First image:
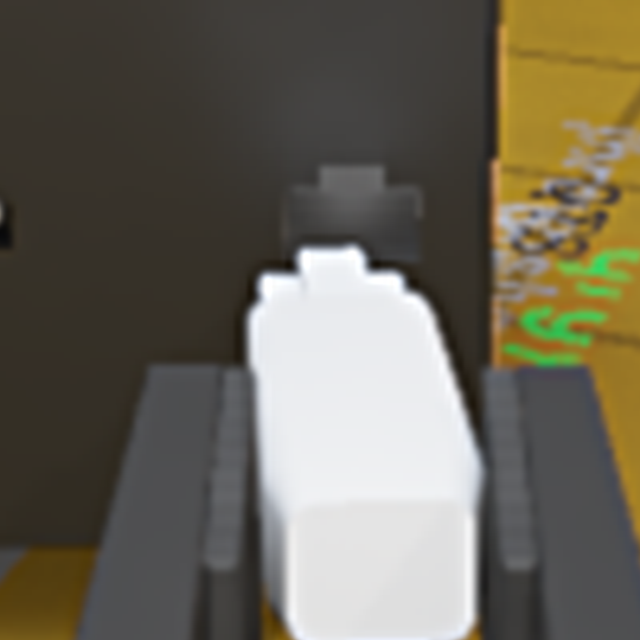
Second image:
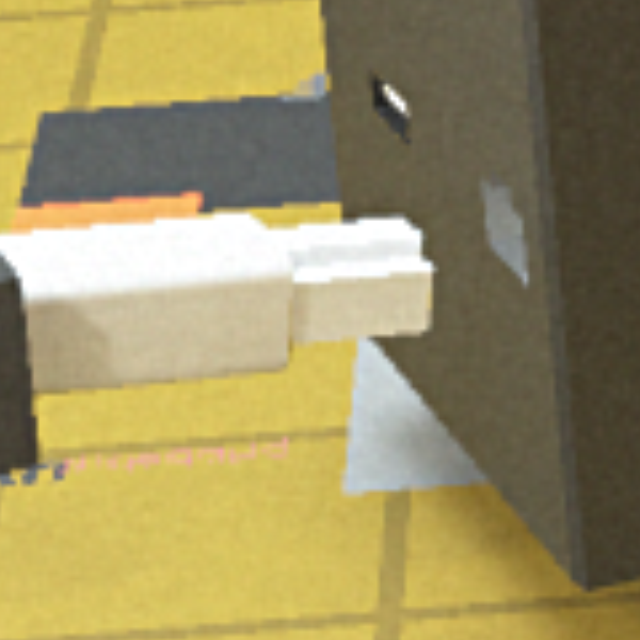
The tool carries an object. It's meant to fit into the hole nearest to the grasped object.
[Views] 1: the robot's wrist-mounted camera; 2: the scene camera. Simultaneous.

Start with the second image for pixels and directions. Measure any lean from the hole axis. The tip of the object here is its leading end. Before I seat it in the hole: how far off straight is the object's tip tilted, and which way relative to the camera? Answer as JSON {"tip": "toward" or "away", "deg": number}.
{"tip": "away", "deg": 8}
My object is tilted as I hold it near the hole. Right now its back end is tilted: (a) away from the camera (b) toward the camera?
b
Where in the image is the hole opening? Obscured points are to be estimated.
(504, 231)
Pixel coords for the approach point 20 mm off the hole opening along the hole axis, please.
(313, 273)
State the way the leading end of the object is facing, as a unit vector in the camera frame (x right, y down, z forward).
[0.88, -0.04, 0.48]
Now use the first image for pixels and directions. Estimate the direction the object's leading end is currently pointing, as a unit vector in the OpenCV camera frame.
[-0.07, -0.31, 0.95]
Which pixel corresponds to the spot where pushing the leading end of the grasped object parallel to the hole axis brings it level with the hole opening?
(331, 262)
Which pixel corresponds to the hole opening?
(351, 225)
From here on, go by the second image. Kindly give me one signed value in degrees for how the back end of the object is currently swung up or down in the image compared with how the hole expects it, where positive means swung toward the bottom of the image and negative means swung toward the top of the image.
-7°
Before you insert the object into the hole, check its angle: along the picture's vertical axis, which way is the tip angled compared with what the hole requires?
Down
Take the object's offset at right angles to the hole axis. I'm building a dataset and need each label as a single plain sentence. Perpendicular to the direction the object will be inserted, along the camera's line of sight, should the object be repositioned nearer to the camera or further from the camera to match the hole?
It should be repositioned nearer to the camera.
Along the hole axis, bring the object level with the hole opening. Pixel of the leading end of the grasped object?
(501, 258)
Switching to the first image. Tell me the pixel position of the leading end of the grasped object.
(330, 311)
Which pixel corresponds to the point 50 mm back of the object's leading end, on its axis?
(374, 537)
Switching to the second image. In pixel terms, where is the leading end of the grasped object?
(409, 279)
